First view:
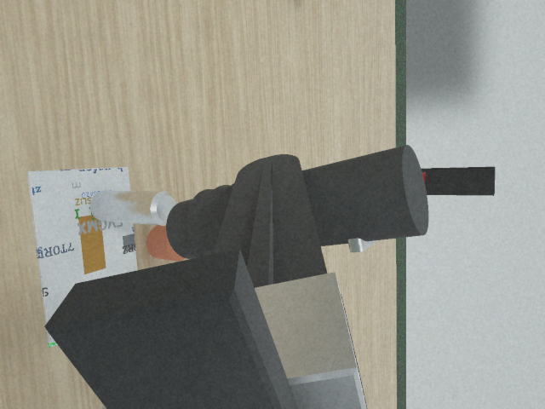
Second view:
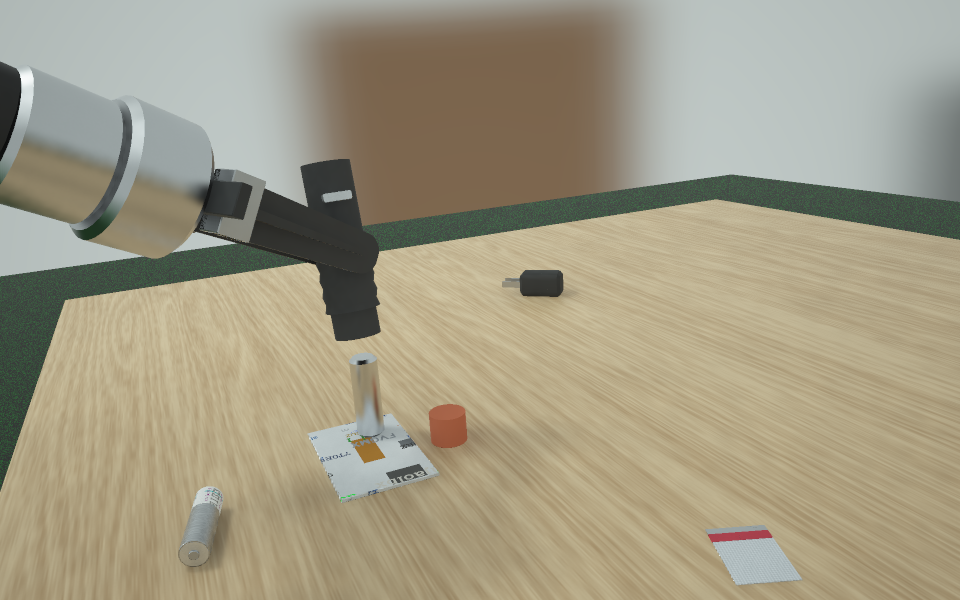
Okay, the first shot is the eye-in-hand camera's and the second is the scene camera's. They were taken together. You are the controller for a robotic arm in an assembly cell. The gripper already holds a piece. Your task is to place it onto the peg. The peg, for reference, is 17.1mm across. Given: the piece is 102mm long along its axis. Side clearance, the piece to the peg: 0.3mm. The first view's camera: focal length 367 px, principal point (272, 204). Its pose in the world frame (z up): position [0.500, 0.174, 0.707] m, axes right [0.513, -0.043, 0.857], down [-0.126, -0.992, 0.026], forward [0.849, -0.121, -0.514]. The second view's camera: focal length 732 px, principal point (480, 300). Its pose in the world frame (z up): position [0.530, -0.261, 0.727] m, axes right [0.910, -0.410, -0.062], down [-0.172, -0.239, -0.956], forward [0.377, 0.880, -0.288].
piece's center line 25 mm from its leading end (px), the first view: (229, 222)
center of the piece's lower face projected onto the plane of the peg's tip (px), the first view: (163, 227)
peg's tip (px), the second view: (362, 356)
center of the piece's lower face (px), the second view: (358, 335)
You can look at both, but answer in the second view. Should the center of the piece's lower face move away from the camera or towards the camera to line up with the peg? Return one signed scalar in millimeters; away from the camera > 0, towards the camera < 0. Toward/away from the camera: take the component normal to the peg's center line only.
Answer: 9.4
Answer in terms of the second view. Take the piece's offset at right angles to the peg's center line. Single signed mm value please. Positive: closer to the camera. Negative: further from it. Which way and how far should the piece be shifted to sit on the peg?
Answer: -9.4
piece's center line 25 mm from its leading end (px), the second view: (350, 294)
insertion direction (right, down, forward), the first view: [-0.86, -0.03, 0.51]
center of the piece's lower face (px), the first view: (189, 229)
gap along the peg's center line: 16.8 mm
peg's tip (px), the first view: (167, 208)
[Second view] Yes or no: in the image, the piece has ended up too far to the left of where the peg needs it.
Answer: Yes
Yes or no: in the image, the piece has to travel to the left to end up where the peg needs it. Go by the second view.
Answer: No
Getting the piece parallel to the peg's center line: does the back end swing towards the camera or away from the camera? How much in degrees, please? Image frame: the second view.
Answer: 10° towards
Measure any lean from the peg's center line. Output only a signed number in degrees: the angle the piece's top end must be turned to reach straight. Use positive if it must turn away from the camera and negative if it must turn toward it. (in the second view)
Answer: -10
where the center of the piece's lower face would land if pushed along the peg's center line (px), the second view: (361, 362)
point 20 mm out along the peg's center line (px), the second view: (359, 325)
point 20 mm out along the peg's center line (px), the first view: (197, 209)
